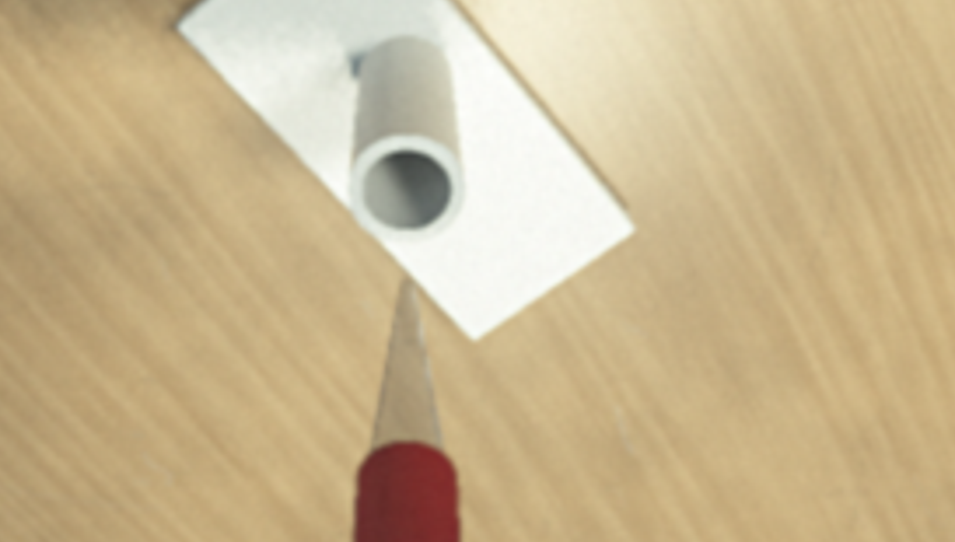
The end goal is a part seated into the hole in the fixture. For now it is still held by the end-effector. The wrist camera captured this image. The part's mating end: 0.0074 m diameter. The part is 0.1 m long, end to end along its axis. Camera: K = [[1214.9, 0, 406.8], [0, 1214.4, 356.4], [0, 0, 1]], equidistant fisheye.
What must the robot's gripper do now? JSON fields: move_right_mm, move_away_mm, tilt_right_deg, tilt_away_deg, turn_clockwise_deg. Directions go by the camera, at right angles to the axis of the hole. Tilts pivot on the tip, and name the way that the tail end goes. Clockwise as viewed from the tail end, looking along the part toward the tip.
{"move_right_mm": 0.1, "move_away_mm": -1.7, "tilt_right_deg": 0, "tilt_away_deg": 0, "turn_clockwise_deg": 0}
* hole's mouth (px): (406, 190)
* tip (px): (406, 282)
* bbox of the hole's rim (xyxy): [361, 148, 452, 231]
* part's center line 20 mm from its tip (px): (406, 382)
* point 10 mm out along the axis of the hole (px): (407, 226)
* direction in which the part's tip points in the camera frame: [0.00, -0.54, 0.84]
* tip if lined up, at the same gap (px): (407, 269)
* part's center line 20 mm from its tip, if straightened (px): (407, 382)
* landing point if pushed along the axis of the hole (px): (406, 202)
